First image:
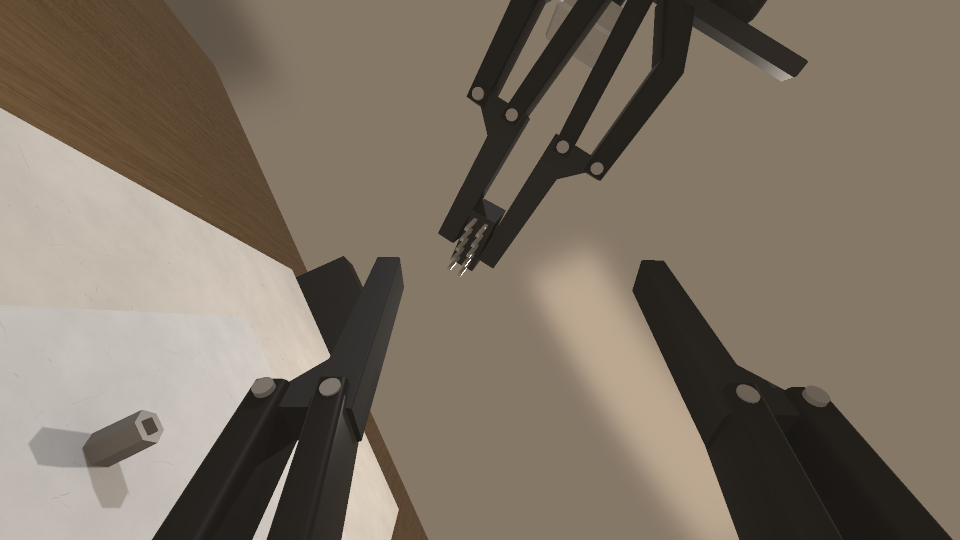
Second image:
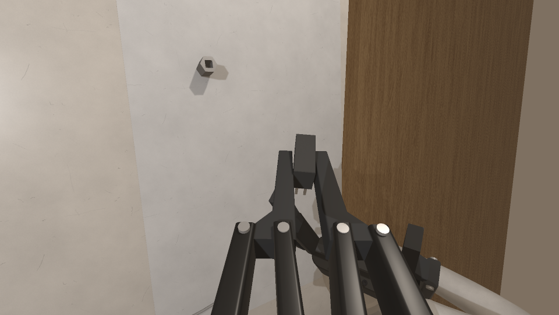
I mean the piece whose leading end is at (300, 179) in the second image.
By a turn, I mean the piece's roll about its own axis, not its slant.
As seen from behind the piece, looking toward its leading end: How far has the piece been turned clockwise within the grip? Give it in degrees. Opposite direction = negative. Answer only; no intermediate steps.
5
